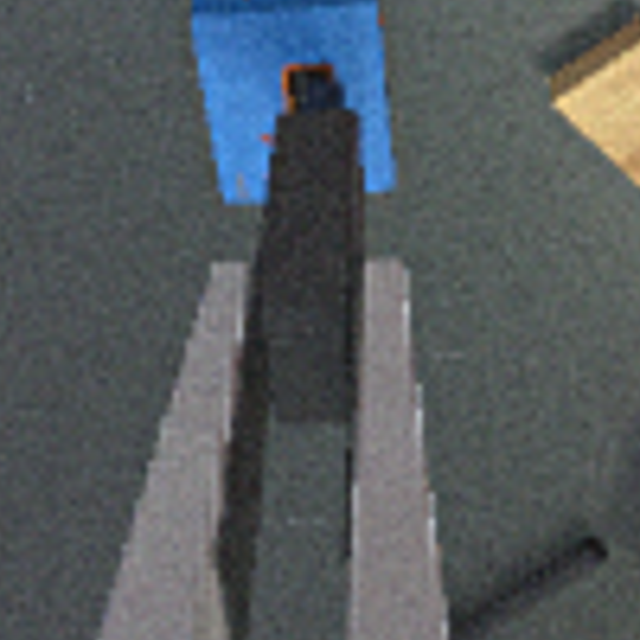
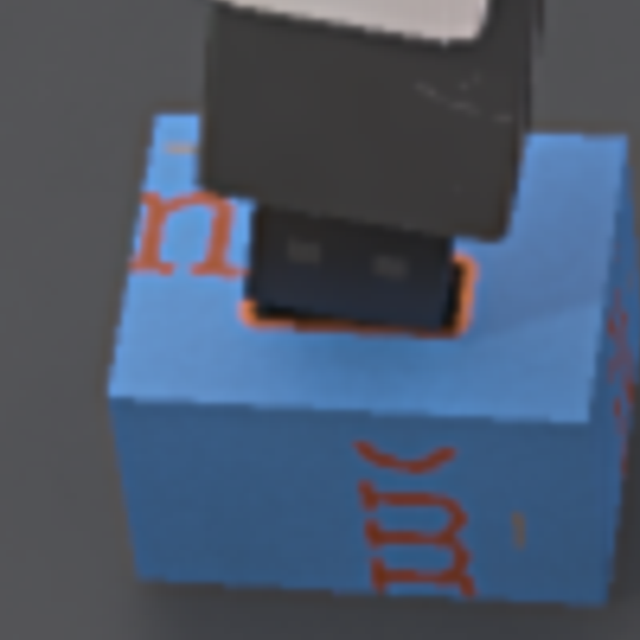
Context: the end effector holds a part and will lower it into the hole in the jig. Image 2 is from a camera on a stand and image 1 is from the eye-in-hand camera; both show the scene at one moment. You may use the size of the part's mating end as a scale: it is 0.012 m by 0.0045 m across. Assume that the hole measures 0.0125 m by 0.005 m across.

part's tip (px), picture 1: (327, 122)
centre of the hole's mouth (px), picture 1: (312, 109)
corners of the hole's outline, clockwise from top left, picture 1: (285, 69), (328, 66), (338, 147), (297, 150)
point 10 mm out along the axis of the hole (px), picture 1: (314, 164)
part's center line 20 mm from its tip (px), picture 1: (319, 220)
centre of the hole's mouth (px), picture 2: (358, 291)
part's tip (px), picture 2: (346, 290)
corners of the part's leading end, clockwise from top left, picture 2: (254, 244), (451, 278), (439, 336), (241, 302)
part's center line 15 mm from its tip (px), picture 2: (364, 131)
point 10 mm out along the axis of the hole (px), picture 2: (345, 191)
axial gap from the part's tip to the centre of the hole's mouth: 2 mm
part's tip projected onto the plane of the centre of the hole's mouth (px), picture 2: (349, 313)
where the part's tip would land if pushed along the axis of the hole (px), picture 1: (326, 110)

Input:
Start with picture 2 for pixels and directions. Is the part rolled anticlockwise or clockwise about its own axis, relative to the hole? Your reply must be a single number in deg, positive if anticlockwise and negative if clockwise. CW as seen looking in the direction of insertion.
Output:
-2

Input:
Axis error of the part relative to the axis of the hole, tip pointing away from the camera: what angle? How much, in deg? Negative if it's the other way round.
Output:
-1

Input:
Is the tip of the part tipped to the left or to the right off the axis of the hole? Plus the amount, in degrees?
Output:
9° left

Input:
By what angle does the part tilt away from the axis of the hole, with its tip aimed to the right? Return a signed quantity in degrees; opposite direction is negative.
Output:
-9

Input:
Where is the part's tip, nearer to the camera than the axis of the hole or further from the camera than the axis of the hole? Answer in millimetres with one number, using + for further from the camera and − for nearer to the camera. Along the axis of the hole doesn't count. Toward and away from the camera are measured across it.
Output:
-2

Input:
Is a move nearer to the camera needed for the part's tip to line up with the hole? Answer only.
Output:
no
